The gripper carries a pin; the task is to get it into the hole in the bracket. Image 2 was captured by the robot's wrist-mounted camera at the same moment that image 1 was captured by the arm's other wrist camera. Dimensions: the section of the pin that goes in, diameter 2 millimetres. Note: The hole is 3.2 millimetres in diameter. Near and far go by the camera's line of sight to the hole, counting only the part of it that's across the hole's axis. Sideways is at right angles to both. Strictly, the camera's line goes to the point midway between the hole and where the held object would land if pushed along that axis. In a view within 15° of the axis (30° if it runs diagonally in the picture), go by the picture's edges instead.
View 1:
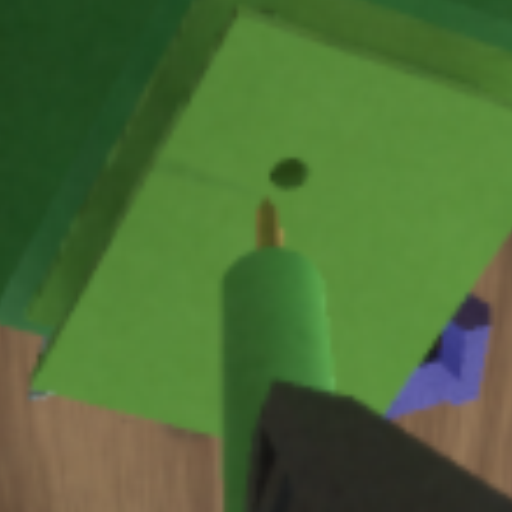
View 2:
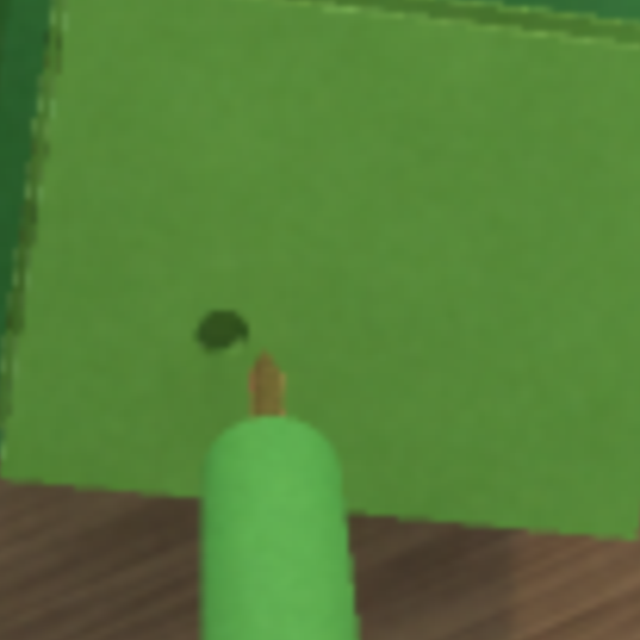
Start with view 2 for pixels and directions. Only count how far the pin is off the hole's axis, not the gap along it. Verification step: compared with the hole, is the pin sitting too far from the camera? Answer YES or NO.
YES
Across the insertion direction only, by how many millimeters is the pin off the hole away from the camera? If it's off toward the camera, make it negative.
+2.1 mm
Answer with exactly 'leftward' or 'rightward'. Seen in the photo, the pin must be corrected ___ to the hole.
leftward
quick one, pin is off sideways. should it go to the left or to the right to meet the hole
to the left
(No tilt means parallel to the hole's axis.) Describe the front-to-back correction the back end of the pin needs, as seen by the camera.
Leaning toward the camera
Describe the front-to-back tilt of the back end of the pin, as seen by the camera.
Leaning away from the camera
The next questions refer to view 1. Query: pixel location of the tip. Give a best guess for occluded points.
(266, 197)
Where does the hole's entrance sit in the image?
(289, 174)
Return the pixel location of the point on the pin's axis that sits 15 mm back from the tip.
(272, 295)
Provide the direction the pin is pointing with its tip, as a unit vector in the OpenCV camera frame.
[-0.01, -0.39, 0.92]
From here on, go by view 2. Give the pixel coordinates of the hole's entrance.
(222, 333)
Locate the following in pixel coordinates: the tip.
(264, 352)
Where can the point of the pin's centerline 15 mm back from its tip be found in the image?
(271, 481)
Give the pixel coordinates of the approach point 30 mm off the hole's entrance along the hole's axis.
(301, 531)
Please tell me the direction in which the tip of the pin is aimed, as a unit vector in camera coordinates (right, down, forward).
[-0.01, -0.39, 0.92]
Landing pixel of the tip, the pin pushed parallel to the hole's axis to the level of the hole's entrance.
(263, 351)
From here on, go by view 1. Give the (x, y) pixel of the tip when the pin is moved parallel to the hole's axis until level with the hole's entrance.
(265, 196)
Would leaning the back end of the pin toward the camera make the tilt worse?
Yes
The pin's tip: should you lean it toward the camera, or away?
toward
